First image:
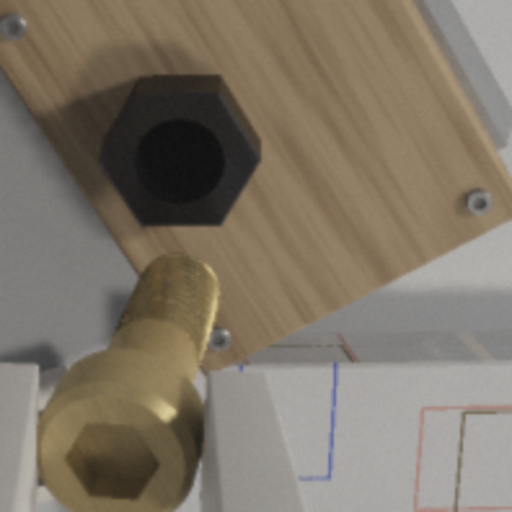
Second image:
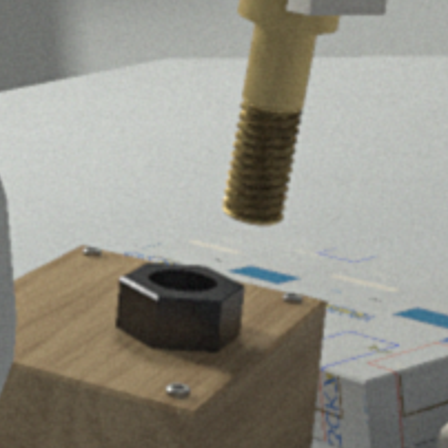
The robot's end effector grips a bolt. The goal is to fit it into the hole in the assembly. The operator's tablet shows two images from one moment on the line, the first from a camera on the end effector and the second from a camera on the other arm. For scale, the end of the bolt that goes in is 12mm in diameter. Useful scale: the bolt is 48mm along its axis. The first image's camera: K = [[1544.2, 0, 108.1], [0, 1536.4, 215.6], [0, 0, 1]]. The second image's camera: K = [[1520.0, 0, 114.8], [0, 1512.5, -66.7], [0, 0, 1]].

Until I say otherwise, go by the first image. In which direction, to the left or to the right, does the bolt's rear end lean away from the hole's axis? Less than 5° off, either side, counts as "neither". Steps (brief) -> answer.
Tip at x=179, y=290
30 mm back along its center line: x=141, y=387
If it were straight, that would be at x=172, y=391
The difference has a component of 31.5 px to the left
At about 8.3 px/mm, that's 31.5 / 8.3 = 3.8 mm
Its rear end leans asin(3.8 / 30) = 7° that way, so its tip points to the right
=> left
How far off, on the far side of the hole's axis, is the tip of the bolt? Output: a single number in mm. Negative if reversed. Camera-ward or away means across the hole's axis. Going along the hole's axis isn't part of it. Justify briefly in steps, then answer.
The first image: tip at x=179, y=290, hole at x=179, y=161
The second image: tip at x=252, y=214, hole at x=182, y=280
Let g be the gap along the axis, d the offset away from the first image's camera, and s the offset to the right in the first image
s ≈ 1.4 mm
In the first image it looks 17.9 mm out along the axis: 0.33 g + 0.94 d - 0.01 s = 17.9
In the second image it looks 13.5 mm out along the axis: 0.95 g + 0.17 d + 0.26 s = 13.5
Solving: g = 11.1 mm, d = 15.2 mm
=> 15.2
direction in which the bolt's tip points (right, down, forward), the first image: [0.20, -0.35, 0.92]
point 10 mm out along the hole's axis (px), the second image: x=187, y=227
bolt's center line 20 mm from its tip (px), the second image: x=270, y=114
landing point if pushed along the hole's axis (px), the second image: x=246, y=271
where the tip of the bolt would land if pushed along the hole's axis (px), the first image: x=181, y=259
